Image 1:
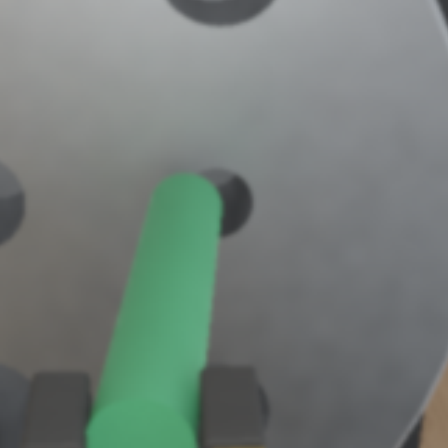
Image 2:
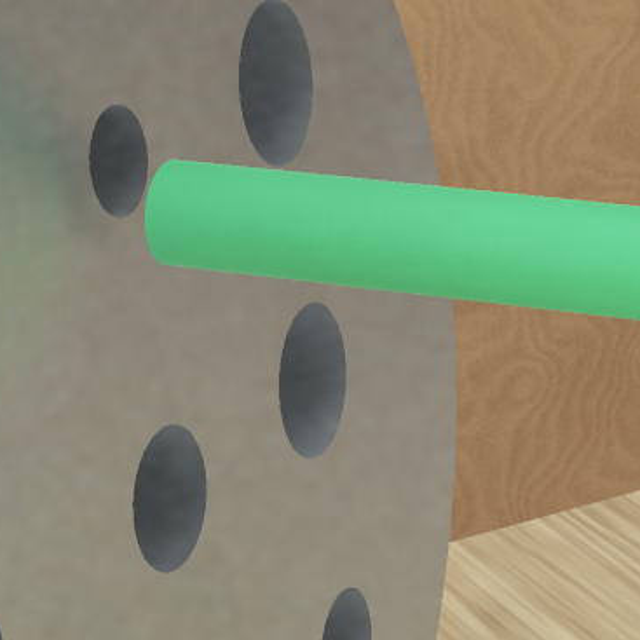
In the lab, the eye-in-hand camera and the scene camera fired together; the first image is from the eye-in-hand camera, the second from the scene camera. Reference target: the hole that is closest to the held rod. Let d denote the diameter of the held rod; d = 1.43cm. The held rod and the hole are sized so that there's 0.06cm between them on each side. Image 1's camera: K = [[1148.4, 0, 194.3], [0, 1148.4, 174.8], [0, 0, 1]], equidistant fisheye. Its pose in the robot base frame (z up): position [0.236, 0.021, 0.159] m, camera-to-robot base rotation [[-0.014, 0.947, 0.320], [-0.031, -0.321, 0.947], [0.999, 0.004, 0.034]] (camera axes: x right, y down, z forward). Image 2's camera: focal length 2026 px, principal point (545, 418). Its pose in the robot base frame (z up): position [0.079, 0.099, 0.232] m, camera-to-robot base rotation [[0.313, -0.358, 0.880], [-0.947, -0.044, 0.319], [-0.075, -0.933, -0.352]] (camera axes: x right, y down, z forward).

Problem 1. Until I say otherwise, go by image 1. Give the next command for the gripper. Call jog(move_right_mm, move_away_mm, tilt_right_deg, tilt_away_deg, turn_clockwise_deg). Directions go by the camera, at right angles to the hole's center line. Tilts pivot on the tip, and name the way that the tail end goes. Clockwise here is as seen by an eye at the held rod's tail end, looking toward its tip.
jog(6.2, 3.0, 5, 0, 0)
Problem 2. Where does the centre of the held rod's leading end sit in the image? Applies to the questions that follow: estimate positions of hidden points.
(185, 207)
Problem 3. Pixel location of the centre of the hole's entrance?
(216, 203)
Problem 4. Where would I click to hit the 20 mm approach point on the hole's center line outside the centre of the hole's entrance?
(221, 239)
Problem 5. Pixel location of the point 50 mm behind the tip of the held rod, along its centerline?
(164, 316)
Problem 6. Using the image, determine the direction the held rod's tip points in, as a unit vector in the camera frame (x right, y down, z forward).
[0.06, -0.32, 0.95]
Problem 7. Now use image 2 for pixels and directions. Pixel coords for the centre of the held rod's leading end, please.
(170, 212)
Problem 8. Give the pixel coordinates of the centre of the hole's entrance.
(119, 161)
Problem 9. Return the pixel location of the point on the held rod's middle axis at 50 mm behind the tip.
(518, 250)
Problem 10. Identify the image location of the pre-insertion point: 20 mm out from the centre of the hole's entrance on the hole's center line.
(250, 161)
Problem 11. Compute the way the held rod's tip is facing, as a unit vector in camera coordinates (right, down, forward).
[-0.95, -0.13, 0.28]
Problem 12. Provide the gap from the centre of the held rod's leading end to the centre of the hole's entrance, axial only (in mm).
8 mm
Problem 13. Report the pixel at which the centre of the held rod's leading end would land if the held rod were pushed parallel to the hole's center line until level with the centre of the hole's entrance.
(118, 211)
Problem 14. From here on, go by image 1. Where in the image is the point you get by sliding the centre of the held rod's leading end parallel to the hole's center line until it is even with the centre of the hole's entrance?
(184, 193)
